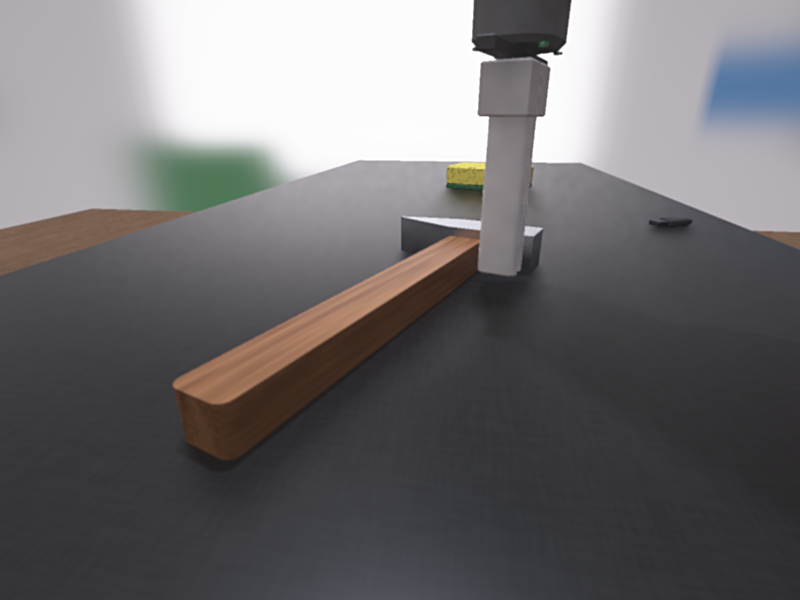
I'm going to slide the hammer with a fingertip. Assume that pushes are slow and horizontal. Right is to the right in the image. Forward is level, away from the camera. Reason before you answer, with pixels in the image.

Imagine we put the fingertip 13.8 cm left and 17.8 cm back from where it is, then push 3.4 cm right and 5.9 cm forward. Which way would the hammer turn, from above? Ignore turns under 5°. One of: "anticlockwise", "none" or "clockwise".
Center of mass: (469, 249)
Path: (54, 518) to (274, 377)
The line of the push goes through the center of mass.
That leaves almost no lever to turn it.
Answer: none
